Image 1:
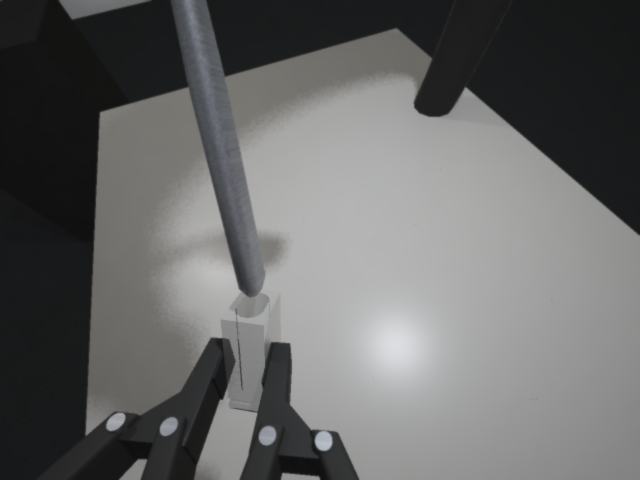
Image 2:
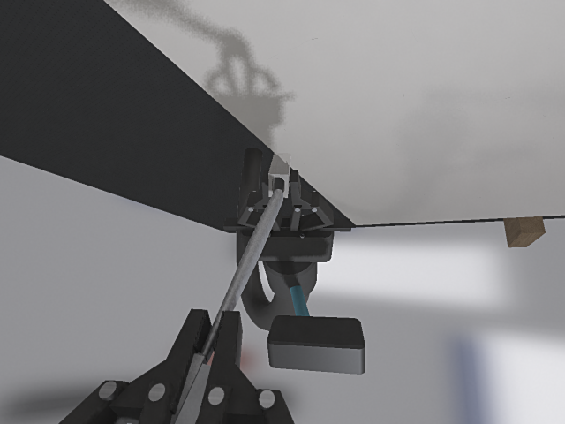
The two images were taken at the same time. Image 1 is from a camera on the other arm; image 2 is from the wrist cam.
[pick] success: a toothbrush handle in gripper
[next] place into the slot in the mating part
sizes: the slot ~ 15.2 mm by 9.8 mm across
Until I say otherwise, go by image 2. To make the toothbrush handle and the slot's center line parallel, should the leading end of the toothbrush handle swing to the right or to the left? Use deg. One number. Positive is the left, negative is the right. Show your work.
Leading end at (279, 193)
50 mm back along its center line: (259, 237)
If it were straight, that would be at (272, 237)
The difference has a component of 12.7 px to the left
At about 1.71 px/mm, that's 12.7 / 1.71 = 7.4 mm
Its tail end leans asin(7.4 / 50) = 9° that way, so its leading end points to the right
Answer: +9
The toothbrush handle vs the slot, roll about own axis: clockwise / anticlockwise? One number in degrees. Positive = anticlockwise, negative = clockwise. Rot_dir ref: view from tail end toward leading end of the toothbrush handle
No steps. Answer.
0
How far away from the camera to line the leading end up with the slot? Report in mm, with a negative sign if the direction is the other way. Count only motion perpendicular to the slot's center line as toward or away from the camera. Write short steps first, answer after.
Image 2: leading end at (279, 193), slot at (278, 186)
Image 1: leading end at (254, 291), slot at (252, 304)
Let g be the gap along the axis, d the offset away from image 2's camera, and s the offset to the right in image 2
s ≈ 2.1 mm
In image 2 it looks 5.3 mm out along the axis: 0.5 g + 0.87 d - 0.01 s = 5.3
In image 1 it looks 4.4 mm out along the axis: 0.82 g - 0.49 d - 0.29 s = 4.4
Solving: g = 7.3 mm, d = 1.9 mm
Answer: -1.9
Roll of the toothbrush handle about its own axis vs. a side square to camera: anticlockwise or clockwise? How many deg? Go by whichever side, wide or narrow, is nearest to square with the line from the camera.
21° anticlockwise
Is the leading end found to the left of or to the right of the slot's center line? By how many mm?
2.1 mm right
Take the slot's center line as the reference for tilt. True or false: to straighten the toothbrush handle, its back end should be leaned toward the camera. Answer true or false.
true
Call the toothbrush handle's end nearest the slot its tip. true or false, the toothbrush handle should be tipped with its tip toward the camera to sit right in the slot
false
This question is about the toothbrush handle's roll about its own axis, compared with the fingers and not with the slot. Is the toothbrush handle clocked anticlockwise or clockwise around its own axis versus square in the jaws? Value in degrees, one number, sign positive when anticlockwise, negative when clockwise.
0
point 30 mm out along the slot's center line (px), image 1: (249, 224)
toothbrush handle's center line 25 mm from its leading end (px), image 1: (239, 221)
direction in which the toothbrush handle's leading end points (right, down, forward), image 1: [0.11, 0.92, 0.38]
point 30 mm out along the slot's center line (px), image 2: (274, 208)
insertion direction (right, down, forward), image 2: [0.08, -0.57, 0.82]
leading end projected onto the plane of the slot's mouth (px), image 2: (280, 188)
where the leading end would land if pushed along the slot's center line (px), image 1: (255, 308)
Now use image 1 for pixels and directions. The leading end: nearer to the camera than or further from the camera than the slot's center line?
nearer
